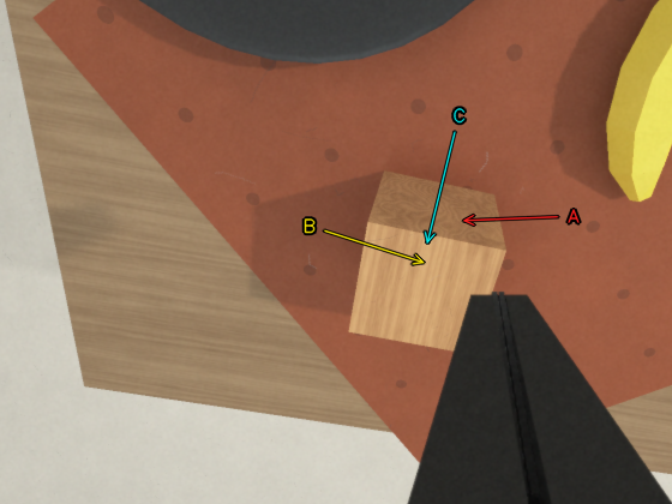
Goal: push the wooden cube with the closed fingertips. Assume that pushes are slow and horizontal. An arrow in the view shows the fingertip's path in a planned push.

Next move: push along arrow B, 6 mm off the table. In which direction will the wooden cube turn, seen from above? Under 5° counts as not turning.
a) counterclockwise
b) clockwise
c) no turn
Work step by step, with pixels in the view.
The push goes from [324, 230] to [423, 262].
In the view, it goes mostly right.
The center of mass is at [426, 258]. Projected to the push's height, it's at [427, 235].
The push's line passes below the center of mass.
Pushing right, below the center of mass, turns it counterclockwise.
Answer: a
